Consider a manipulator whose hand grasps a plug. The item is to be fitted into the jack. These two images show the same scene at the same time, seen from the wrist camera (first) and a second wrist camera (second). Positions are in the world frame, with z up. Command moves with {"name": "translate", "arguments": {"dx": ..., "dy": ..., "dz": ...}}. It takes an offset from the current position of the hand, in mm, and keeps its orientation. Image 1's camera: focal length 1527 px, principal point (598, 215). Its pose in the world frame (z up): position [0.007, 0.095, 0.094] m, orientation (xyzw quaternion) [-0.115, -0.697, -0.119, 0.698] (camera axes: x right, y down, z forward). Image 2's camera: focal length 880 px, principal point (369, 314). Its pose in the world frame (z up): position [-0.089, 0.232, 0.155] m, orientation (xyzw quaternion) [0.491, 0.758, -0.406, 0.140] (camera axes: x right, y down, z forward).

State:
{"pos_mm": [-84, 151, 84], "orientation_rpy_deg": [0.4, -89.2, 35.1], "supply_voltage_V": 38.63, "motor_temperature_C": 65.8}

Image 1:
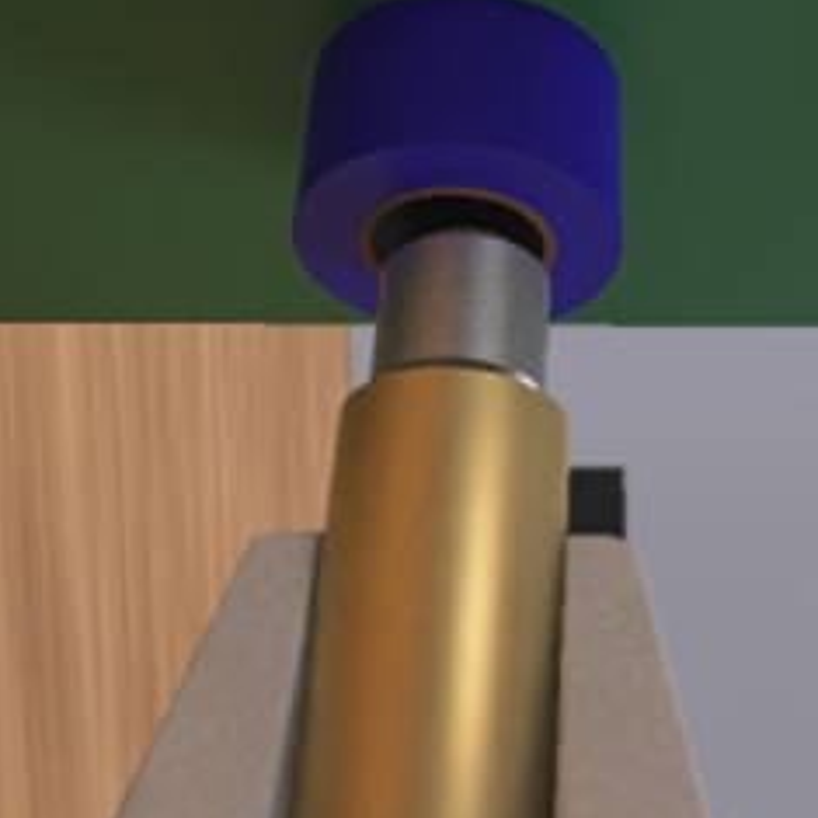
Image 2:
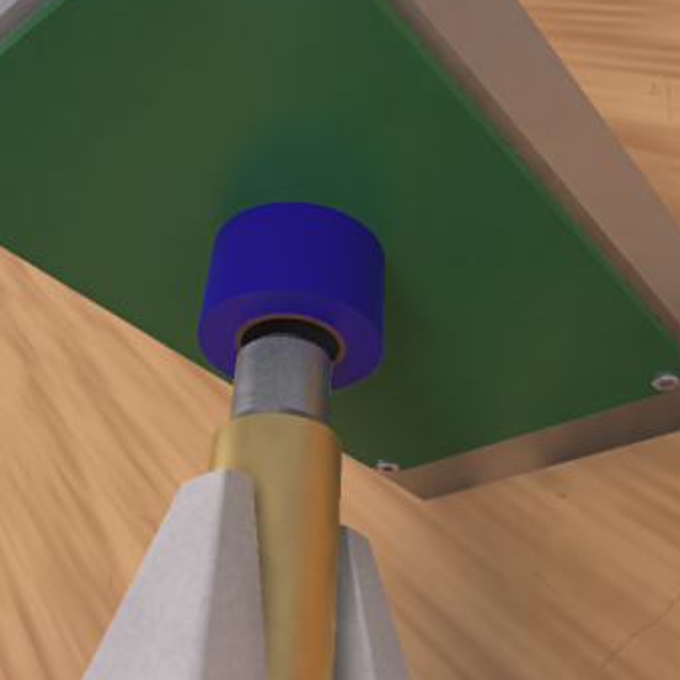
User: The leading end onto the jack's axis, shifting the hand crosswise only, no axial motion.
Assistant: {"name": "translate", "arguments": {"dx": 0, "dy": 0, "dz": -1}}
